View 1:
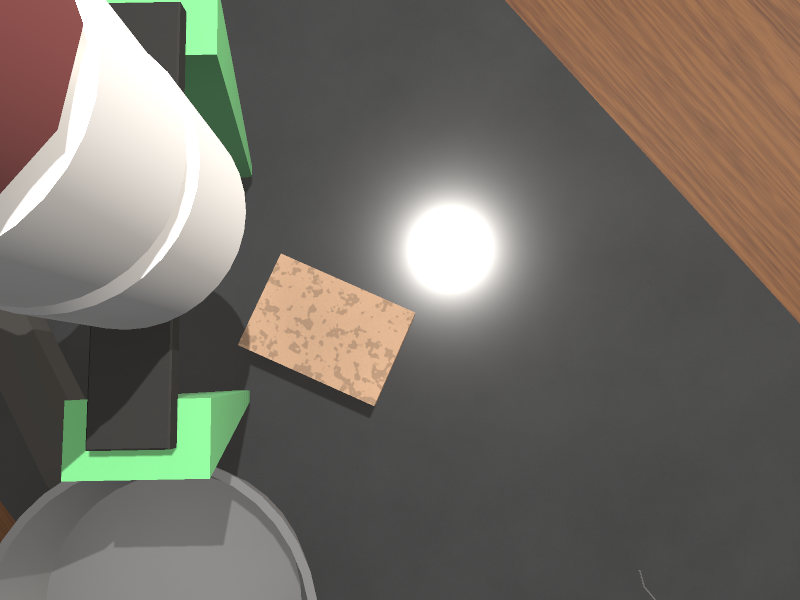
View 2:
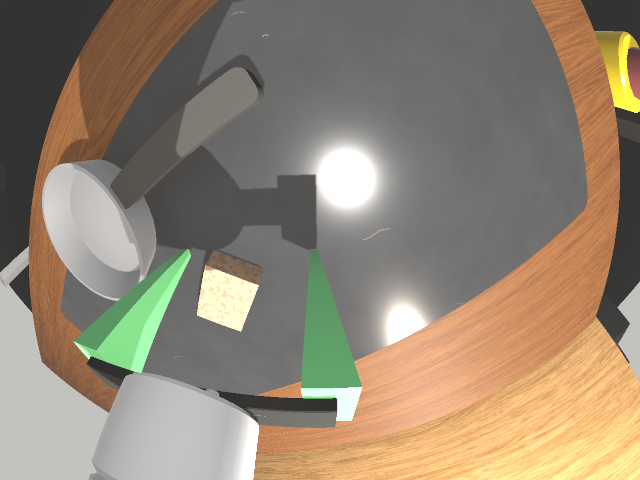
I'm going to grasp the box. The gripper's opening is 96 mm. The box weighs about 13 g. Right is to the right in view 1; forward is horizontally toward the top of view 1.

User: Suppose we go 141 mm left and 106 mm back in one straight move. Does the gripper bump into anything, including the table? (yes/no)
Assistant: yes
